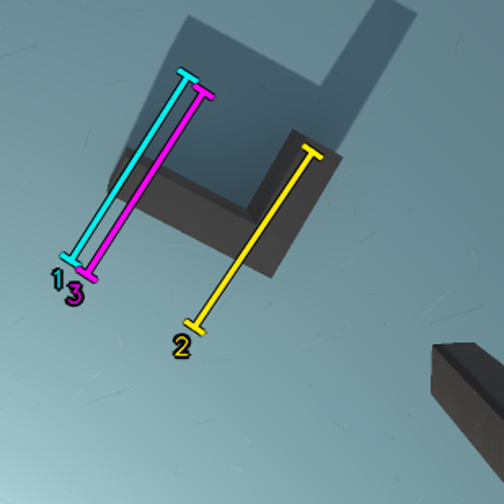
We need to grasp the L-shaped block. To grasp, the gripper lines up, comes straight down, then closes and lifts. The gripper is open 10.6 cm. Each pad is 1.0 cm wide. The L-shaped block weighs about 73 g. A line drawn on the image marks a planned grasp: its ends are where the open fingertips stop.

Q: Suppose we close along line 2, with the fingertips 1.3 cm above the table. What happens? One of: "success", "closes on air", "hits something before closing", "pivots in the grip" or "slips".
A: hits something before closing
